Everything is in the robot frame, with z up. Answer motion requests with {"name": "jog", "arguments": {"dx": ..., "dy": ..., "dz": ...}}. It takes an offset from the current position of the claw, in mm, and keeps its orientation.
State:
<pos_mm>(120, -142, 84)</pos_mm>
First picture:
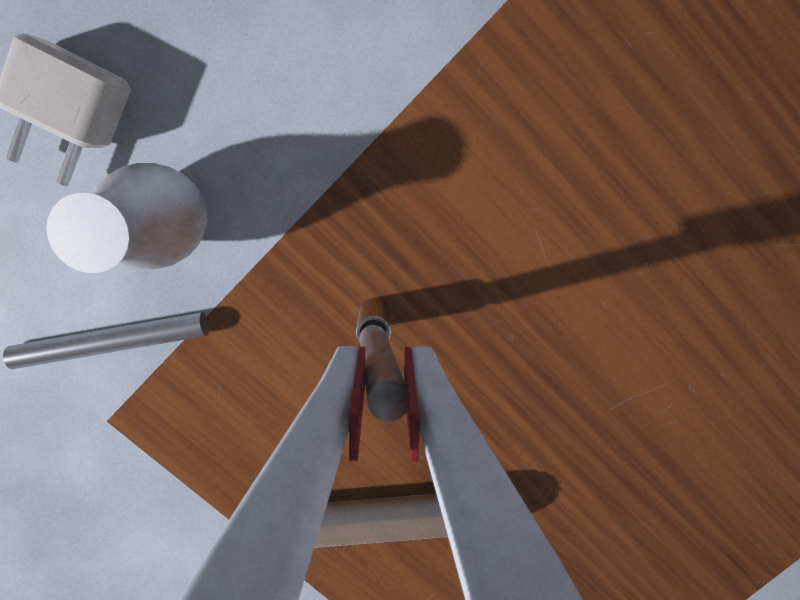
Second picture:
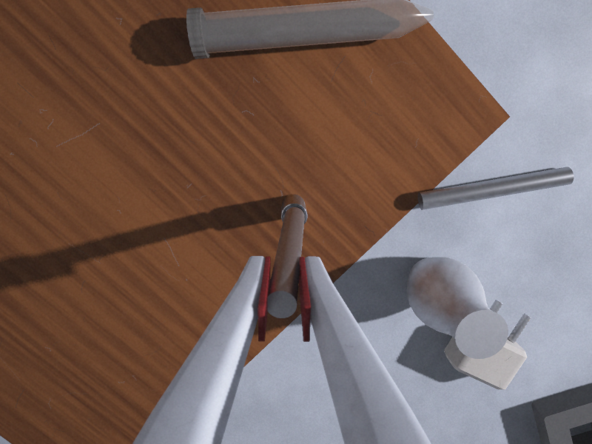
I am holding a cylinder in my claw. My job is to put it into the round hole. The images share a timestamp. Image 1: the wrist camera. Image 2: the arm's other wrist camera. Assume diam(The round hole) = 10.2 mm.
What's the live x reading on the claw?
120 mm
